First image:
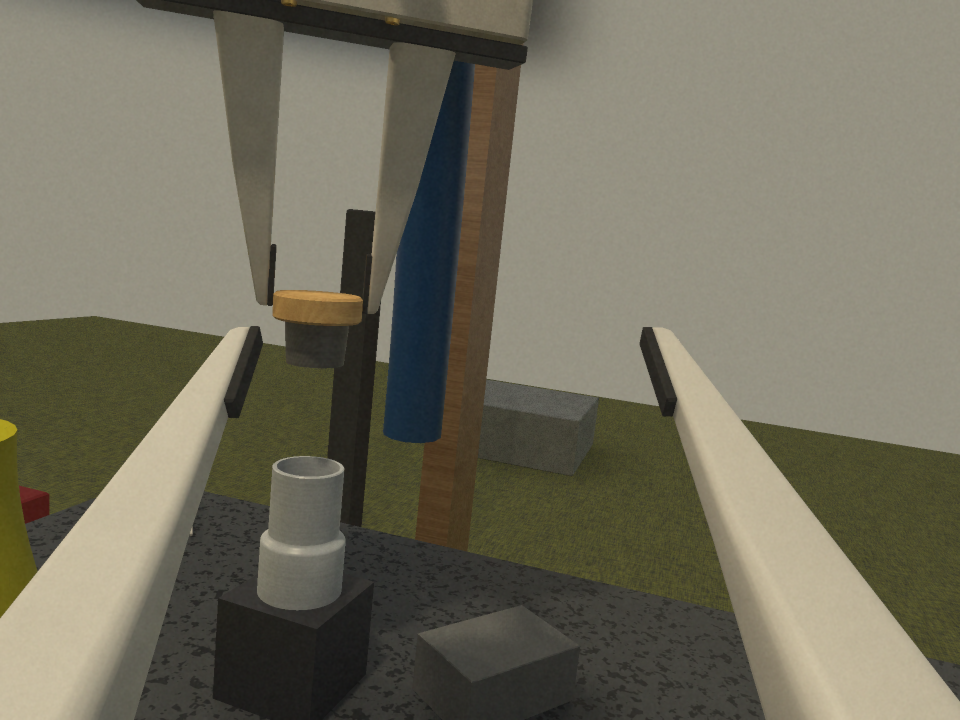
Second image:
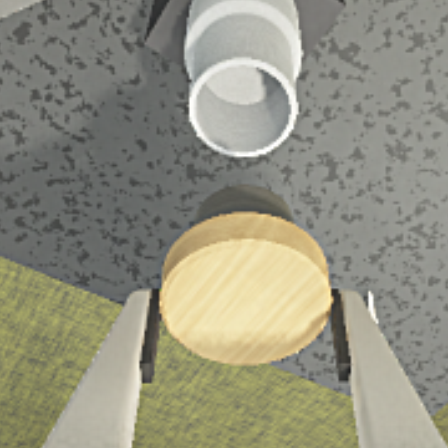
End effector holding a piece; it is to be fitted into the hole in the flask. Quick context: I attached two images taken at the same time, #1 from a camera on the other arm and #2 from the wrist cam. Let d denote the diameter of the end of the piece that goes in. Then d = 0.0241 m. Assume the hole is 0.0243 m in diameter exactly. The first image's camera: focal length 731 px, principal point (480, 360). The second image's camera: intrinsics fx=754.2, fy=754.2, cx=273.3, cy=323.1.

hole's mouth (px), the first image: (308, 466)
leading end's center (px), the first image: (315, 362)
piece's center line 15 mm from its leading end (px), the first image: (317, 324)
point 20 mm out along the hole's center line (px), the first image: (312, 416)
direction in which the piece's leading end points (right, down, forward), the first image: [-0.09, 0.98, 0.16]
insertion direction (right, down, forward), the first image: [-0.11, 0.98, 0.15]
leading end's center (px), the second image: (244, 226)
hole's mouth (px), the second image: (242, 110)
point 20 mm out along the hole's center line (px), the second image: (242, 153)
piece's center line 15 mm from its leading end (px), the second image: (245, 270)
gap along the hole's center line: 40 mm
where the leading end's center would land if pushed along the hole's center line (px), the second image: (244, 131)
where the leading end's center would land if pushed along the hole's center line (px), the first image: (307, 461)
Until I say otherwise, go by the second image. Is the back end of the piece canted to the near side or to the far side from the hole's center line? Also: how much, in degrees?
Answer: 0°
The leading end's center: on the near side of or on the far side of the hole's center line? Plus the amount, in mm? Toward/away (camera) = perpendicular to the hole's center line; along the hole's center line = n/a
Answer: 6 mm to the far side
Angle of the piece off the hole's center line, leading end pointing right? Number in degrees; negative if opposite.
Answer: -1
